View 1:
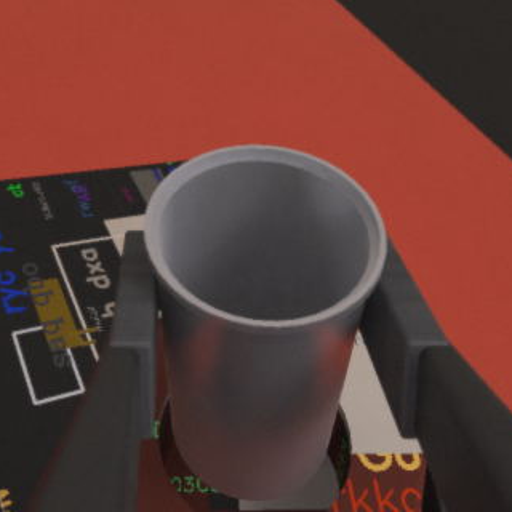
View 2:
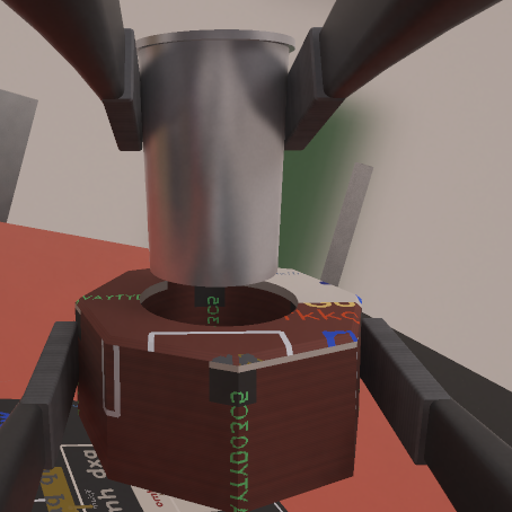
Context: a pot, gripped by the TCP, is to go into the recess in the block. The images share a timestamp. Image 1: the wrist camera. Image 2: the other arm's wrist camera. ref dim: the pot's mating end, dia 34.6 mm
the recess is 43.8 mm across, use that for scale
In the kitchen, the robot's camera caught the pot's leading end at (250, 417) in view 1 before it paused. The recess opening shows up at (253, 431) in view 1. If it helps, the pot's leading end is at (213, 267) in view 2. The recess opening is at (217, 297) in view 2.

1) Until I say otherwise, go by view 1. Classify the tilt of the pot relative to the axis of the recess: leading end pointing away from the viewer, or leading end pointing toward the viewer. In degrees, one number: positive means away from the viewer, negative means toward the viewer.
0
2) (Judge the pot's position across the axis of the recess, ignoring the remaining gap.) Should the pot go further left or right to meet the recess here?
right
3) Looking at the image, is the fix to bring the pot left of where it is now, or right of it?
The fix is to bring it right.
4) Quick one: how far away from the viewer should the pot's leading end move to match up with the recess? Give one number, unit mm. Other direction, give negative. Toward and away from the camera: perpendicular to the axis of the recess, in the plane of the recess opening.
2.3
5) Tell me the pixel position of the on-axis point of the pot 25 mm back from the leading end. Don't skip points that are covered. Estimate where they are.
(254, 346)
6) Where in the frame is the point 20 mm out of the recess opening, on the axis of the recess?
(258, 378)
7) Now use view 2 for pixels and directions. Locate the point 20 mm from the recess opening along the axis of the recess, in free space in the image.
(217, 226)
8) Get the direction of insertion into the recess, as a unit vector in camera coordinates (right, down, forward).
[0.01, 1.00, 0.10]
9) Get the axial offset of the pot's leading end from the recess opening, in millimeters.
8.9
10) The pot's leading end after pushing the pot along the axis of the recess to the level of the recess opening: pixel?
(213, 299)
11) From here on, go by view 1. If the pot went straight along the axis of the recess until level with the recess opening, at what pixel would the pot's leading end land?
(248, 440)
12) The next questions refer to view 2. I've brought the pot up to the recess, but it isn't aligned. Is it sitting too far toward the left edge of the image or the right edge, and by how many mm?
The left edge, 1.3 mm
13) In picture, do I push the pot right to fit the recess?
Yes
